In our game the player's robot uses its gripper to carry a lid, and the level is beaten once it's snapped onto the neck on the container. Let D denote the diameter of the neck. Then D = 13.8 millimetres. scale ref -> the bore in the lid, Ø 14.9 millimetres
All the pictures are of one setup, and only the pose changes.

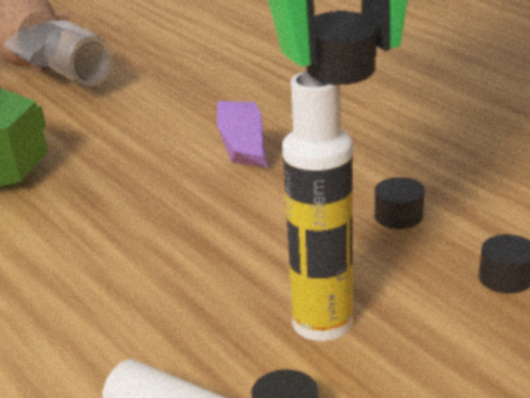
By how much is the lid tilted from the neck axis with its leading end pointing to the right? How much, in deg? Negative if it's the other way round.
-2
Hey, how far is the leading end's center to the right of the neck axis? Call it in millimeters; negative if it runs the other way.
7
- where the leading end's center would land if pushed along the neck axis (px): (340, 72)
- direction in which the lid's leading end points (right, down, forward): [0.02, 0.71, 0.71]
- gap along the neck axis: 1 mm

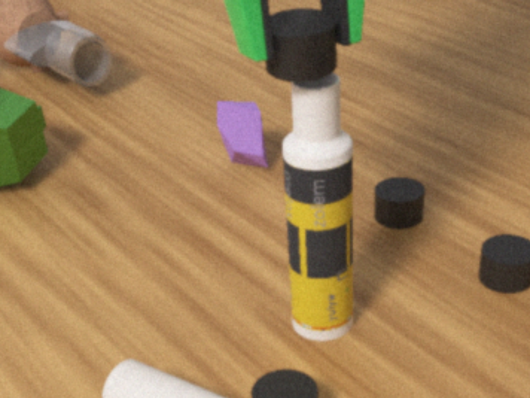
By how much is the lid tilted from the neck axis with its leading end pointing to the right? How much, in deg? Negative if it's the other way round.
0
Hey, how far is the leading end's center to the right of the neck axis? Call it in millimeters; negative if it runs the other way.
-4
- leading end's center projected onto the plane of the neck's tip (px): (302, 82)
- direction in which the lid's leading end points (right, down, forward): [0.05, 0.74, 0.67]
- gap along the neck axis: 4 mm

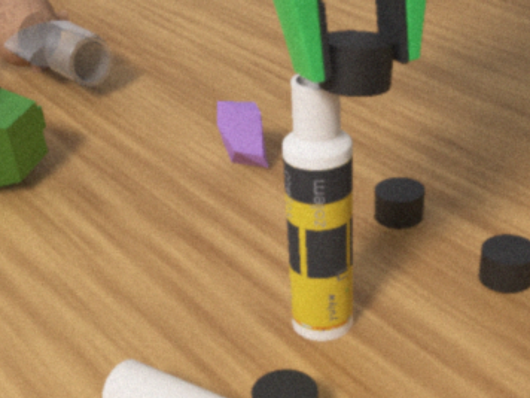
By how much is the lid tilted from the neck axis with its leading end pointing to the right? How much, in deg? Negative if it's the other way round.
-4
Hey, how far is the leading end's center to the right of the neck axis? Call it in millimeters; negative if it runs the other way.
11
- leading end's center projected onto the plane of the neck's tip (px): (354, 91)
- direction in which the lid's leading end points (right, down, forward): [-0.03, 0.83, 0.55]
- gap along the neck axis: 1 mm

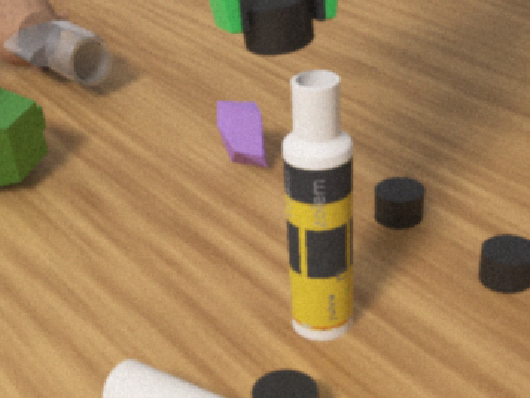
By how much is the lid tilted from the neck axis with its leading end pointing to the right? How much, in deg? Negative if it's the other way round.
5
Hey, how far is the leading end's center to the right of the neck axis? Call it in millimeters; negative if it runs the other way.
-10
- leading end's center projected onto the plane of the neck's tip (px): (281, 71)
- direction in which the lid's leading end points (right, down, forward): [0.13, 0.74, 0.66]
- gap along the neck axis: 9 mm

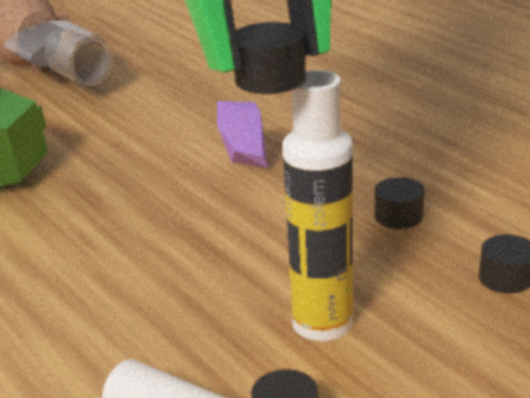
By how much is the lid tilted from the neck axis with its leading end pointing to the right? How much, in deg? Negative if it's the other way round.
0
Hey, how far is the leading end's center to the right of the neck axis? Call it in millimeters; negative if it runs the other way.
-12
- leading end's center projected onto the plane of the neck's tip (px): (271, 89)
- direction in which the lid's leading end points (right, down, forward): [0.05, 0.77, 0.64]
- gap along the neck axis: 3 mm

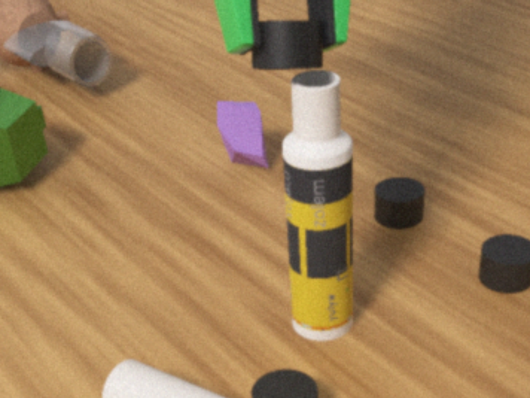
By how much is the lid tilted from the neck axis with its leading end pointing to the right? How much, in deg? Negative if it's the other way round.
-2
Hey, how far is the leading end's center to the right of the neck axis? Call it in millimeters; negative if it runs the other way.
-8
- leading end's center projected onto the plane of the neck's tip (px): (288, 80)
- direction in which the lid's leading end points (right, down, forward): [0.02, 0.94, 0.35]
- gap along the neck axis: 3 mm
